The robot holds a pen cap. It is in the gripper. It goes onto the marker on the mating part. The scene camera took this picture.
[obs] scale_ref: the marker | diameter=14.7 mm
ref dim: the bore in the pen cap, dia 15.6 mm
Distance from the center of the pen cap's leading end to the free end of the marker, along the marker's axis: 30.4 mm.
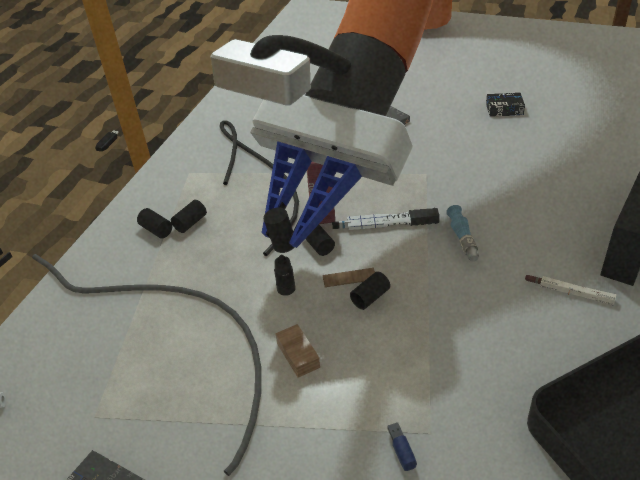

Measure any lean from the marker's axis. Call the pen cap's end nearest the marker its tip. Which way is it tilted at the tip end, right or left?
right

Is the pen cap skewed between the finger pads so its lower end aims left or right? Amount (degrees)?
right, 7°

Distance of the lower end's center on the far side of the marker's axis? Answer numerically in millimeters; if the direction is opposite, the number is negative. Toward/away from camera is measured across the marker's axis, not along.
-20

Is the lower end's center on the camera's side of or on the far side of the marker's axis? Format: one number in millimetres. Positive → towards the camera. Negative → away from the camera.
20
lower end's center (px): (285, 244)
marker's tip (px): (281, 256)
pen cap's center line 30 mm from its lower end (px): (275, 216)
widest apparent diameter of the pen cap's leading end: 24 px
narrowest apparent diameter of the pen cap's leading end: 16 px
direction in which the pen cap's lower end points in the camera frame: [0.21, 0.71, 0.67]
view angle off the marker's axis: 47°
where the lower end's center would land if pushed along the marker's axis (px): (288, 272)
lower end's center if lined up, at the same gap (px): (277, 229)
